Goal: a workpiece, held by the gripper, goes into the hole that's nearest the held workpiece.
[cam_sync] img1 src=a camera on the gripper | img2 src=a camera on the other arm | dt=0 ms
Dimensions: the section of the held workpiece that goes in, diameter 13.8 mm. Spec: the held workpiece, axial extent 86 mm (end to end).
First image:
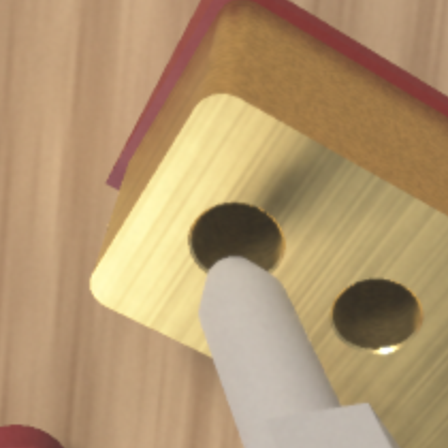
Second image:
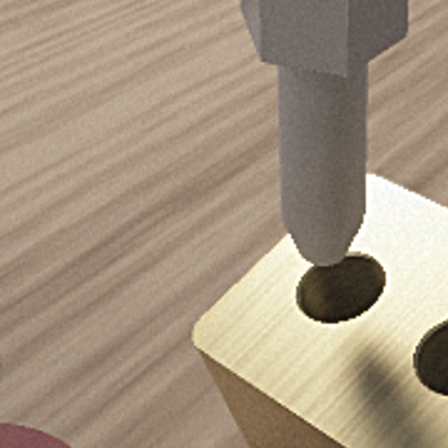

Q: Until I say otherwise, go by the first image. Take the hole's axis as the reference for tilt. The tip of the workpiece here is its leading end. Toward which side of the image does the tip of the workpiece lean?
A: Left

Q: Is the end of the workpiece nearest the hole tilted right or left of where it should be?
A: left

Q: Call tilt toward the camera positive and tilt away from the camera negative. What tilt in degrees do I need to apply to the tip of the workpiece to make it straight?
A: +5.1°
